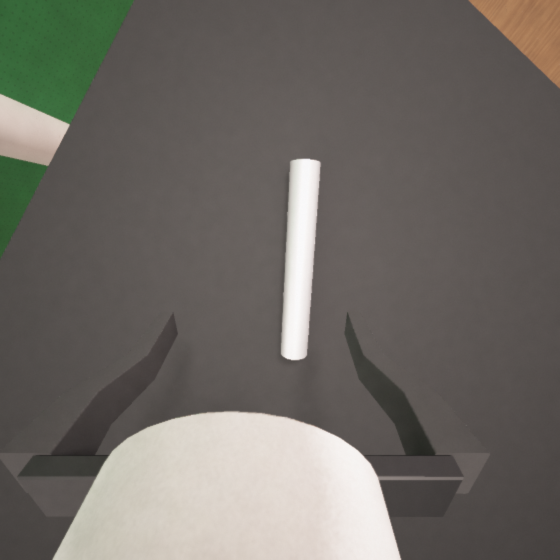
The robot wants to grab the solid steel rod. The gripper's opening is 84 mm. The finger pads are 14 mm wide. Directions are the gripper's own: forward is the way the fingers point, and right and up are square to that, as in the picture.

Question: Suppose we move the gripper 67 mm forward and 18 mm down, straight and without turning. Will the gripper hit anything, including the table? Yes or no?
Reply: Yes

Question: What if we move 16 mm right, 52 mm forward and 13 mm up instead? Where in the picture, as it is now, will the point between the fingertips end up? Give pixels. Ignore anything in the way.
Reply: (290, 257)

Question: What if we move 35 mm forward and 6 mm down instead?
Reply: (264, 297)

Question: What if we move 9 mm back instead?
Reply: (259, 334)

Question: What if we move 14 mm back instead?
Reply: (258, 341)

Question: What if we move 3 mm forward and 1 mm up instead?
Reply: (261, 317)

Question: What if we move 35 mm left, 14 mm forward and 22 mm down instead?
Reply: (203, 339)

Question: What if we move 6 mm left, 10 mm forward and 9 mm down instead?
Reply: (252, 325)
